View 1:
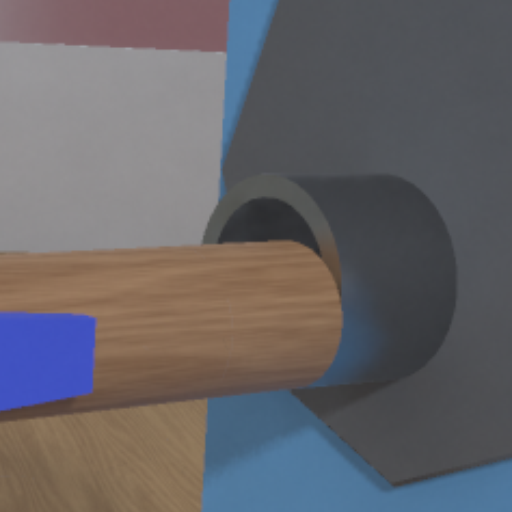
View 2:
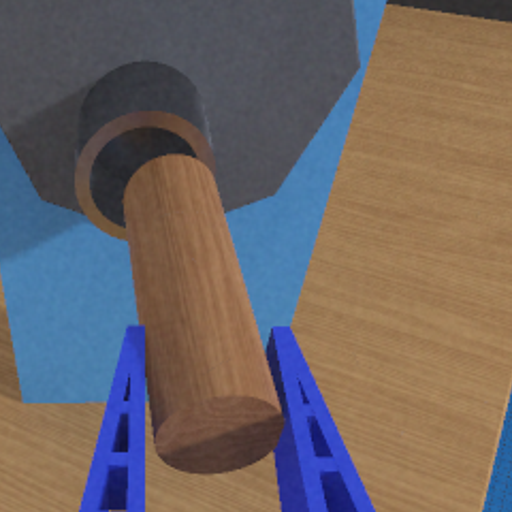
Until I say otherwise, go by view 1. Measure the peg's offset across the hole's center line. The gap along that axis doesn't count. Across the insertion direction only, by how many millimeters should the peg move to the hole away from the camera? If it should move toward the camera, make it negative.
+7 mm
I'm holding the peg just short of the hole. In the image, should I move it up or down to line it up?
up
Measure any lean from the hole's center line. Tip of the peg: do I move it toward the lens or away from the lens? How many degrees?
Toward the lens, 3°
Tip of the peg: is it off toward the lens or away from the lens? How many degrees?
Away from the lens, 3°
